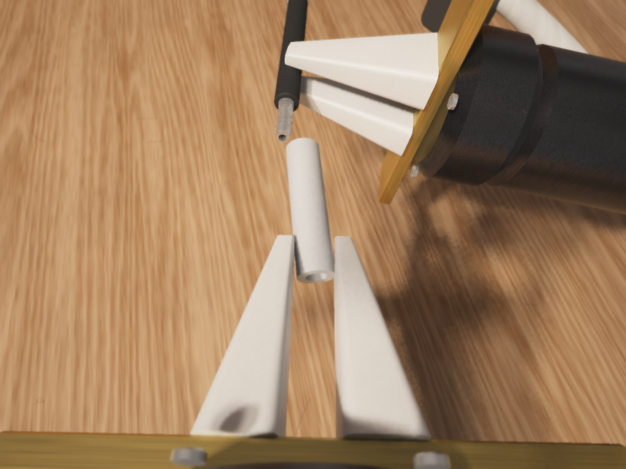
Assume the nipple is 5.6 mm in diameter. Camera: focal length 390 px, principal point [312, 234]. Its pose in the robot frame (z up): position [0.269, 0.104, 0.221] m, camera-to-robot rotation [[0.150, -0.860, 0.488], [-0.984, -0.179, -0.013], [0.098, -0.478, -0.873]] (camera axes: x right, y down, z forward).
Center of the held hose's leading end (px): [302, 148]
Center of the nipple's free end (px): [282, 137]
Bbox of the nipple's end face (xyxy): [275, 132, 289, 142]
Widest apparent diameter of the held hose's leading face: 33 px
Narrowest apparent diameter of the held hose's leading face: 21 px
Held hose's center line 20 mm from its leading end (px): [308, 203]
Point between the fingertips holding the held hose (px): [314, 243]
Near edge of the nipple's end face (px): [282, 132]
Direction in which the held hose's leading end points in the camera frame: [-0.10, -0.90, 0.42]
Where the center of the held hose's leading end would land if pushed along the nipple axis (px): [303, 133]
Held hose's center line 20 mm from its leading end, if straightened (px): [298, 198]
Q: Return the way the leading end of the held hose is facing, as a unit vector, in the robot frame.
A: [0.97, 0.25, 0.05]
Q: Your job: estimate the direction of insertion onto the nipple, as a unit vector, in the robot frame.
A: [0.99, 0.11, -0.06]
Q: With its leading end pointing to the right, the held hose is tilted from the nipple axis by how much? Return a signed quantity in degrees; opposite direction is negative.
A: -8.6
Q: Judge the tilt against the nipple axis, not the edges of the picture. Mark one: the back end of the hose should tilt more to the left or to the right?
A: left
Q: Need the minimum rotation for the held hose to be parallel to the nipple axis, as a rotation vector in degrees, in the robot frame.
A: [-1, 6, -9]
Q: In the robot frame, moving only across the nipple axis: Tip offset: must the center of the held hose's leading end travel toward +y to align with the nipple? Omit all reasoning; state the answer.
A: Yes
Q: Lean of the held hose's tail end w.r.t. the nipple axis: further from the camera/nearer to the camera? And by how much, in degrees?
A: 6.3 degrees further
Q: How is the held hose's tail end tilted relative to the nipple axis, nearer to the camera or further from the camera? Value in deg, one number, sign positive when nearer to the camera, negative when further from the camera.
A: -6.3
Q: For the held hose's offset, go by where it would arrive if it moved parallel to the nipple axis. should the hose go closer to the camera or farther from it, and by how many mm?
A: farther from the camera, 3.0 mm
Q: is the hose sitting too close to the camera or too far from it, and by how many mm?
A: too close to the camera, 3.0 mm
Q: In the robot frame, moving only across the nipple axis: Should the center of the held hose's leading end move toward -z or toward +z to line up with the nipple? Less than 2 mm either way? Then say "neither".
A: -z
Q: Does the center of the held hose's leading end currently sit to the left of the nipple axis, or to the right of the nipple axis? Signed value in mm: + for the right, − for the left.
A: 6.6
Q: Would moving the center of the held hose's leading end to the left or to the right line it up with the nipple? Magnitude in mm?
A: 6.6 mm left
